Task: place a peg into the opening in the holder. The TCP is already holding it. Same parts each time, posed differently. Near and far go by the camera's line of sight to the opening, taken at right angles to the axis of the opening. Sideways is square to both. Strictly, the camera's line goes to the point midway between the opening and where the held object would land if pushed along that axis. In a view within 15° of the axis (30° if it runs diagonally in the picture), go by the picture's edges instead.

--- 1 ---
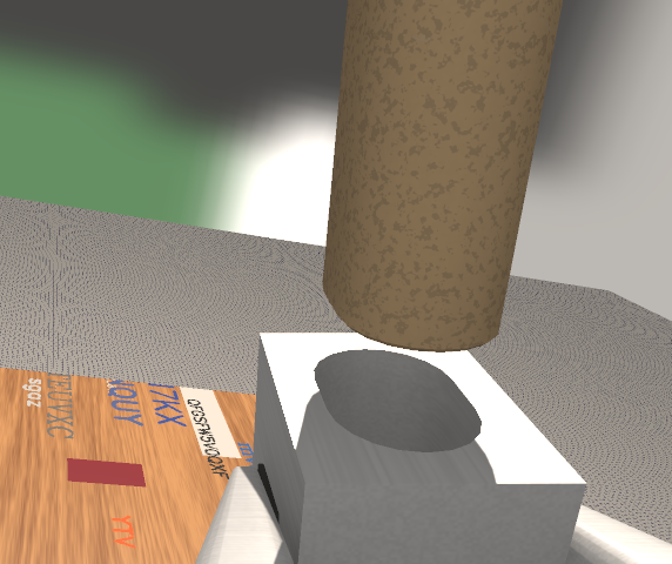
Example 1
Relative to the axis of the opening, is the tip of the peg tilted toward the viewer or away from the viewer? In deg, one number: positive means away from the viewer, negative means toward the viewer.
0
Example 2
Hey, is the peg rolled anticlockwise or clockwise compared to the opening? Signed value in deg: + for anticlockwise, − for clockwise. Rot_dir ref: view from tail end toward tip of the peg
0
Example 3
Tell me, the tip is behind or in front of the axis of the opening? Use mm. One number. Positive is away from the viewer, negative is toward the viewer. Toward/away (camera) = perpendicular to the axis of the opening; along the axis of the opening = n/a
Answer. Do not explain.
0.0
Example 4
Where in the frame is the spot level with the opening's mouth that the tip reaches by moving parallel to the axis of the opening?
(392, 393)
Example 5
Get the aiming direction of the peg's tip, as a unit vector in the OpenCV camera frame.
[0.00, 0.93, 0.36]

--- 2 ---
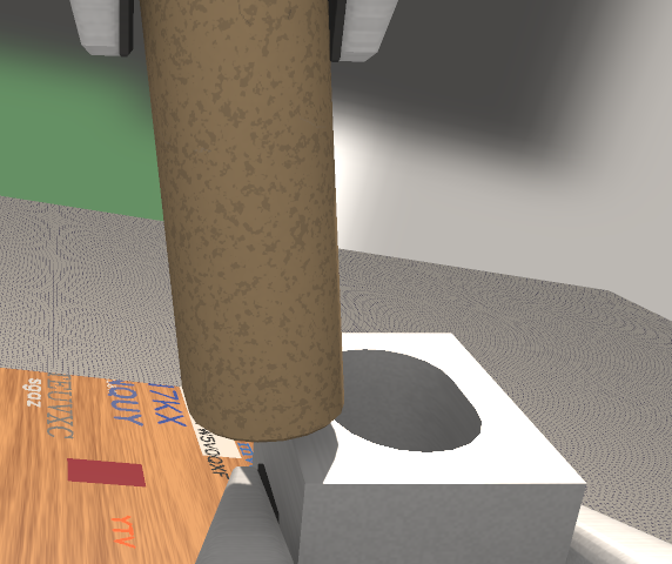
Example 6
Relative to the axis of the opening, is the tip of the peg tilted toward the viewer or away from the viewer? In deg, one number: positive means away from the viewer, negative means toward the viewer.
-4
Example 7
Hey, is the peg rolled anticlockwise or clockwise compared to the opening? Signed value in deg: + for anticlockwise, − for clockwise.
5
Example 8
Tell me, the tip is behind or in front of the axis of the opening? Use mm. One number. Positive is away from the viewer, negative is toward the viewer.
-7.6
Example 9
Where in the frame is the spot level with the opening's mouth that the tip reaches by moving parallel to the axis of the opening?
(257, 406)
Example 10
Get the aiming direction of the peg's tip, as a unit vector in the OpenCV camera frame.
[0.11, 0.96, 0.27]

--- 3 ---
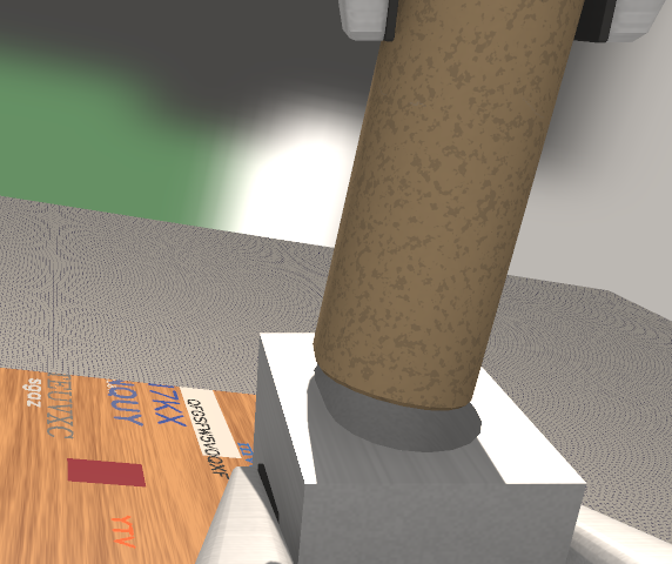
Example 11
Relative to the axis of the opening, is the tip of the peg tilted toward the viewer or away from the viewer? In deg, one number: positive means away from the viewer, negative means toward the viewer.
-12
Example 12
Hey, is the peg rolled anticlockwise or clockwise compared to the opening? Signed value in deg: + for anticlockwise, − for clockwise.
-10
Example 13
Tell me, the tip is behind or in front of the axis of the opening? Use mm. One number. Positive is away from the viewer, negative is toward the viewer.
-1.5
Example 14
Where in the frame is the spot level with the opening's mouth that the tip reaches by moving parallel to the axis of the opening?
(382, 397)
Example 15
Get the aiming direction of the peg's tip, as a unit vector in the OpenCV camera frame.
[-0.17, 0.96, 0.21]

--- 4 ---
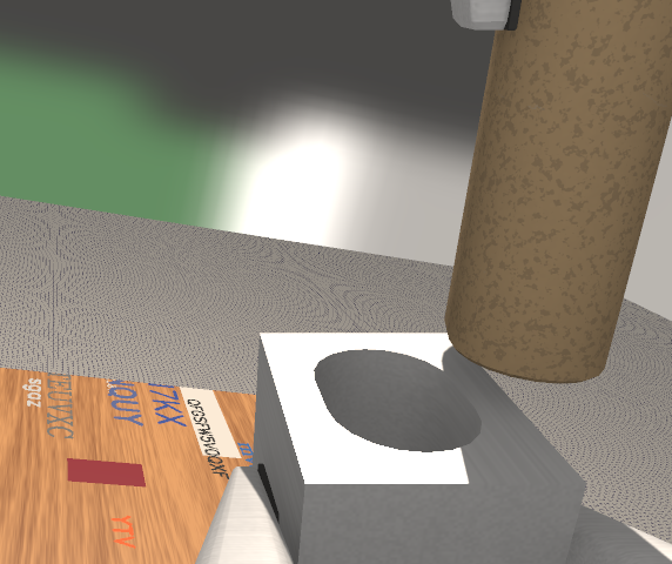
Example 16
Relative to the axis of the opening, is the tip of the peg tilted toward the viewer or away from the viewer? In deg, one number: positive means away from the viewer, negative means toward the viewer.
-3
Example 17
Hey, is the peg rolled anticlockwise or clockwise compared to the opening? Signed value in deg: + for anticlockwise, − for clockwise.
-16
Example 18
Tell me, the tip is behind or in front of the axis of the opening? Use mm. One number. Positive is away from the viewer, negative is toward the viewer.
13.6
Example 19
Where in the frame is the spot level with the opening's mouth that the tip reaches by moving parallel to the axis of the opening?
(511, 370)
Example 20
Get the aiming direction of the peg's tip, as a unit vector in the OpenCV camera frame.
[-0.03, 0.94, 0.33]

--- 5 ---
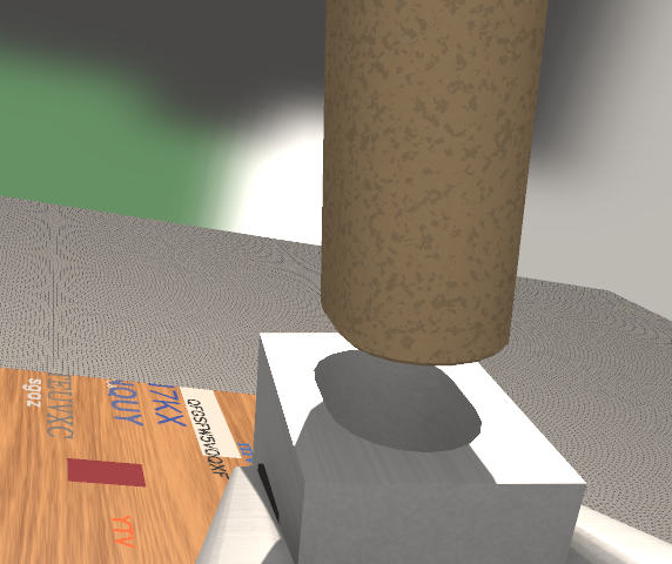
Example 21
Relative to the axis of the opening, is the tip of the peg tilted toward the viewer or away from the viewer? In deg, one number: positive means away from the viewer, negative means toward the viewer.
-1
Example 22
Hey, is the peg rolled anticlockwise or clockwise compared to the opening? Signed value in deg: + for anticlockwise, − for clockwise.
2
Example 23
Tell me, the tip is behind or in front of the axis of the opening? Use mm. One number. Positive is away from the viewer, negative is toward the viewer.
-3.9
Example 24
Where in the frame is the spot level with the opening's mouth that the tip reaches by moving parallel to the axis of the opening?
(394, 409)
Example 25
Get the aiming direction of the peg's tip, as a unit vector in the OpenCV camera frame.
[0.06, 0.94, 0.33]

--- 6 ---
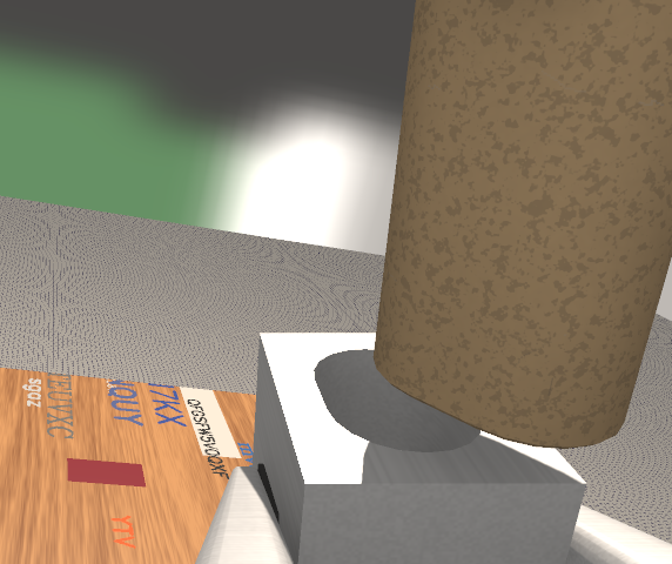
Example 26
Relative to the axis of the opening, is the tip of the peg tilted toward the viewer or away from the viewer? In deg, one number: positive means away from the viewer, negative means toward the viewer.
1
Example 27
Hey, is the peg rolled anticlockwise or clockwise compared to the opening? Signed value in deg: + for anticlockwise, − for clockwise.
37
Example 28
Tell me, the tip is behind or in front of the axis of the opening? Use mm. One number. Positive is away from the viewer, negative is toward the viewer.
-9.0
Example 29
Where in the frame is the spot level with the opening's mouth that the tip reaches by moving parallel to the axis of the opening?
(475, 449)
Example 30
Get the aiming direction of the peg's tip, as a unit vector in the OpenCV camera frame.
[0.01, 0.93, 0.38]

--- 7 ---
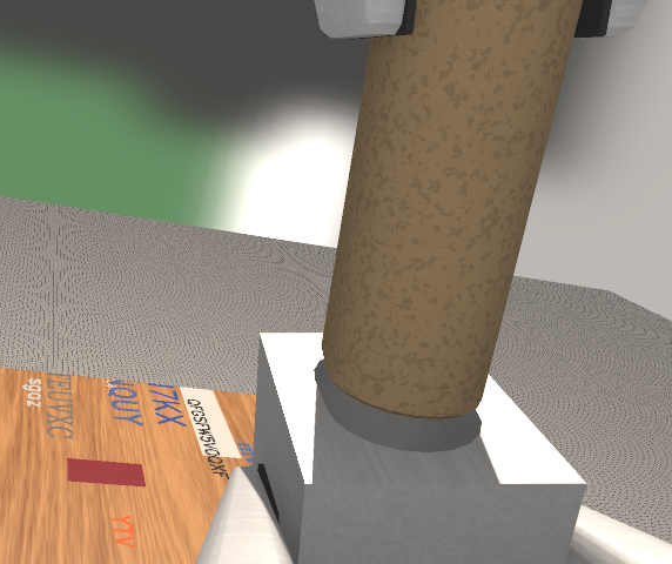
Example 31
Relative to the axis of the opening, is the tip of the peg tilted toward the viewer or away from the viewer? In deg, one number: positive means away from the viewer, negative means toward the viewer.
-3
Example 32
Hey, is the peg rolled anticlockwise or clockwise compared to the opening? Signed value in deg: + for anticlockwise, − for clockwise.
-8
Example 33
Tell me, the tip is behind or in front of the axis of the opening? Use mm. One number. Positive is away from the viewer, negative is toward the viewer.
0.1
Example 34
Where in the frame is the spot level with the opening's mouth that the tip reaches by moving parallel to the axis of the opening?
(392, 393)
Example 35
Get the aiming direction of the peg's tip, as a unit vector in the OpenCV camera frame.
[-0.07, 0.94, 0.33]

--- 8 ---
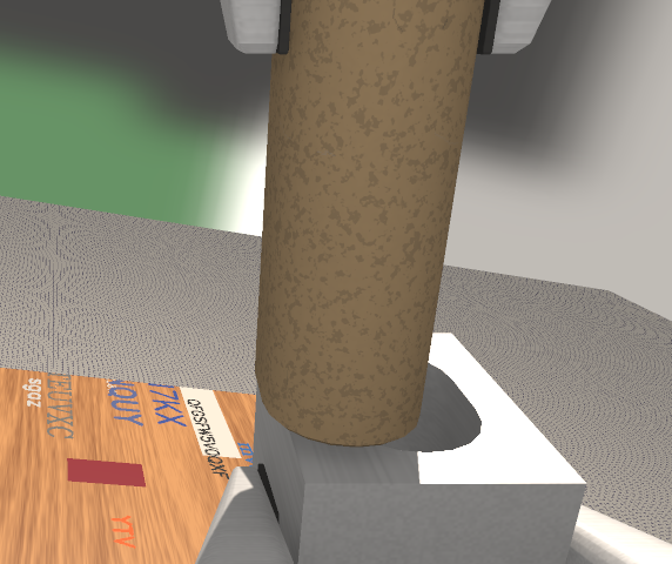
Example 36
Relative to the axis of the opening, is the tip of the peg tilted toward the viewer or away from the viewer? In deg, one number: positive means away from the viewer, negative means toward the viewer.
0
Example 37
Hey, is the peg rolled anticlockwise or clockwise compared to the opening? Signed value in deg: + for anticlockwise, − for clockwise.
0
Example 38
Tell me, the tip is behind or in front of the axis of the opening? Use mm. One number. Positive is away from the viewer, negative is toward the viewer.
-5.4
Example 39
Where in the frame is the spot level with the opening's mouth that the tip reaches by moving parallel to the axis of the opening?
(330, 405)
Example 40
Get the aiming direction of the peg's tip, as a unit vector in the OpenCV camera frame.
[0.00, 0.93, 0.36]
